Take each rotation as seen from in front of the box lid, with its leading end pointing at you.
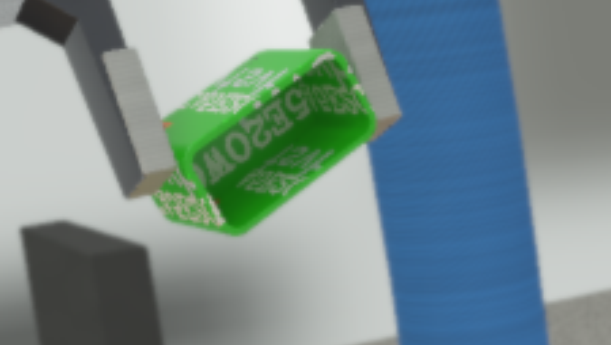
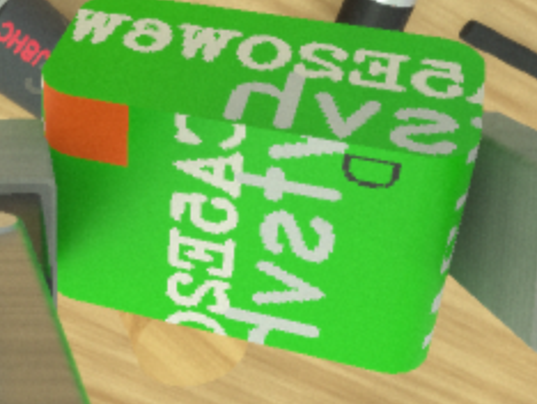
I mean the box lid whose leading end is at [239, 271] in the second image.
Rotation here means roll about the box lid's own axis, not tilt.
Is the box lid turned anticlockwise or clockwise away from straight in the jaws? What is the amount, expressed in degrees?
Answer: Anticlockwise, 22°
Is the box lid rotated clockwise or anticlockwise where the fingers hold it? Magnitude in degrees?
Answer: Anticlockwise, 22°
